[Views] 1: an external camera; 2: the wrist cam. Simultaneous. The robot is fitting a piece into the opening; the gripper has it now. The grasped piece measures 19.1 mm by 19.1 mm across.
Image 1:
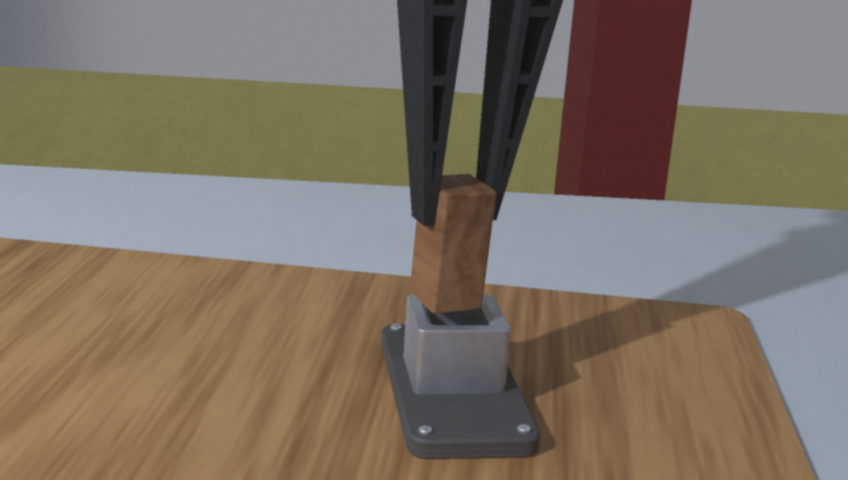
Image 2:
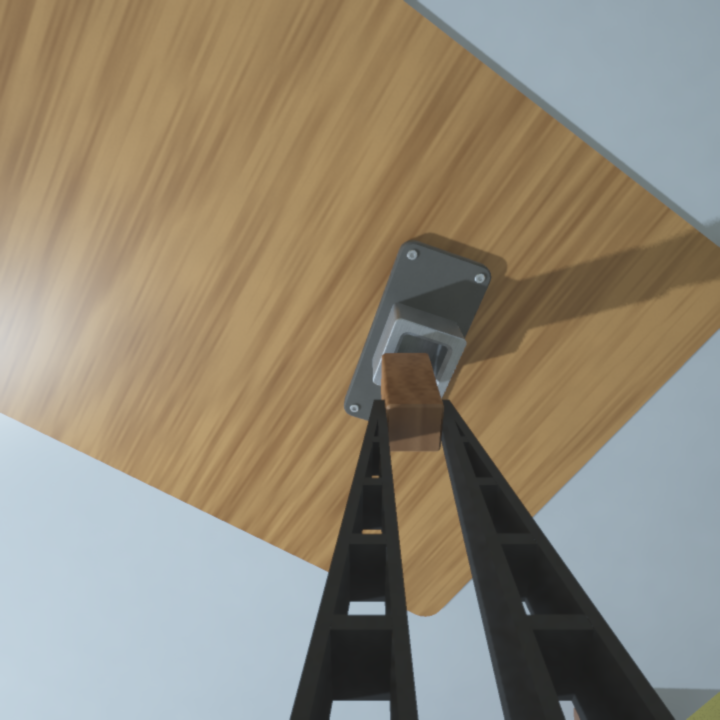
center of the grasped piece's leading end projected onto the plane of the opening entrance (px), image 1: [443, 316]
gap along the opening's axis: 6.0 mm
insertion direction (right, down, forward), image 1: [-0.06, 0.94, 0.34]
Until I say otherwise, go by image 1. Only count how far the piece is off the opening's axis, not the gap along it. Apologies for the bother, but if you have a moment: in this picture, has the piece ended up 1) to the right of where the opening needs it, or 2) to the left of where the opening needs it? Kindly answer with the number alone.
2
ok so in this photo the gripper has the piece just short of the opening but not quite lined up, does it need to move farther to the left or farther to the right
farther to the right
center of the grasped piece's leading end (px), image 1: [445, 300]
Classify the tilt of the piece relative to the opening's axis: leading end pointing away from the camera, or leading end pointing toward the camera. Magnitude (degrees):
away, 2 degrees
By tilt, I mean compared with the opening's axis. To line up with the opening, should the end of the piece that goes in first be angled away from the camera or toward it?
toward
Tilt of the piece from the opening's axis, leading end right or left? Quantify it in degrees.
left, 2 degrees
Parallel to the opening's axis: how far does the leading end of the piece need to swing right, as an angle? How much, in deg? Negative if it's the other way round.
2
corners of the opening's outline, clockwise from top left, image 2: [405, 334], [449, 349], [432, 389], [388, 375]
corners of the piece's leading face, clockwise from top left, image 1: [410, 292], [455, 287], [480, 308], [433, 314]
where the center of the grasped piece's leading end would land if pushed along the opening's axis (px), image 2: [403, 367]
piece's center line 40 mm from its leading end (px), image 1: [457, 188]
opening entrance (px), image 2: [418, 362]
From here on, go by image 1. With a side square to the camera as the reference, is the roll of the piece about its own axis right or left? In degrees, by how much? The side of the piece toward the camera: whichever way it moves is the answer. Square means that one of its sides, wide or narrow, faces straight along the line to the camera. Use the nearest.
right, 30 degrees
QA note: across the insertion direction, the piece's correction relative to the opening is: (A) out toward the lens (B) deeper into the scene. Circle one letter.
B
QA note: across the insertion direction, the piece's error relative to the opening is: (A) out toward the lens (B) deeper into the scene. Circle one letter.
A
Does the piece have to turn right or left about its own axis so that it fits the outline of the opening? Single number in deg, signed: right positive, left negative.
-19
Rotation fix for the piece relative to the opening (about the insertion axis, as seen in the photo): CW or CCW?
CW
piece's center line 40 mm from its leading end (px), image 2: [413, 426]
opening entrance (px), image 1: [457, 312]
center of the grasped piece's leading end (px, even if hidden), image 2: [404, 373]
